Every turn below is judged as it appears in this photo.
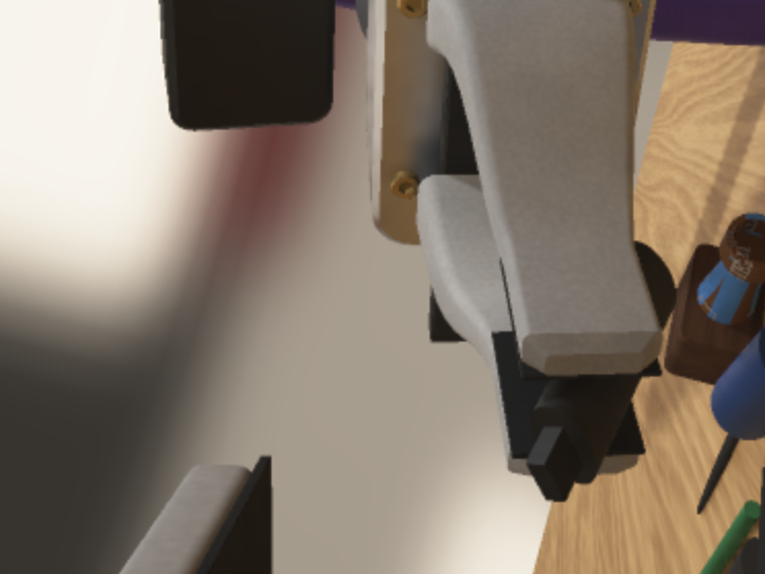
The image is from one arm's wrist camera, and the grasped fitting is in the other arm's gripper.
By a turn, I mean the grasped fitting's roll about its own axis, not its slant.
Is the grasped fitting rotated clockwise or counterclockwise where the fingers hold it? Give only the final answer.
counterclockwise
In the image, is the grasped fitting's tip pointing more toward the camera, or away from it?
toward
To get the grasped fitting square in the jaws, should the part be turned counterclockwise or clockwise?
clockwise
